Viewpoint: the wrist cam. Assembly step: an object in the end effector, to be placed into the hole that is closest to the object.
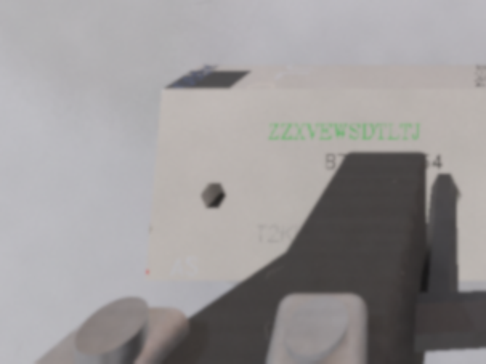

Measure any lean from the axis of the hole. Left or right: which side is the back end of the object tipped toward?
Right
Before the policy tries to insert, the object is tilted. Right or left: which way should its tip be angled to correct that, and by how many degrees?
Right, 2 degrees
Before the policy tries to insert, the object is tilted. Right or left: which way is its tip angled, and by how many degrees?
Left, 2 degrees
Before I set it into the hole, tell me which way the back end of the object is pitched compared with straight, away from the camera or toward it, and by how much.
Toward the camera by 12°
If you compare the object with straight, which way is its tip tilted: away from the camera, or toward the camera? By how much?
Away from the camera, 12 degrees
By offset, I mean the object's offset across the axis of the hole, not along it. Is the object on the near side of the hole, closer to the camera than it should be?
Yes
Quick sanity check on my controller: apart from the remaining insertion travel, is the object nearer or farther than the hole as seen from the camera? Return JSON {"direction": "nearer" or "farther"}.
{"direction": "nearer"}
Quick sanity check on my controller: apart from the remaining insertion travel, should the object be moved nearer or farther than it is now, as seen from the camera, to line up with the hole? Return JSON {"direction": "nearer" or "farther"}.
{"direction": "farther"}
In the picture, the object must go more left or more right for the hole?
More right
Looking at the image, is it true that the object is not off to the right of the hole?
Yes
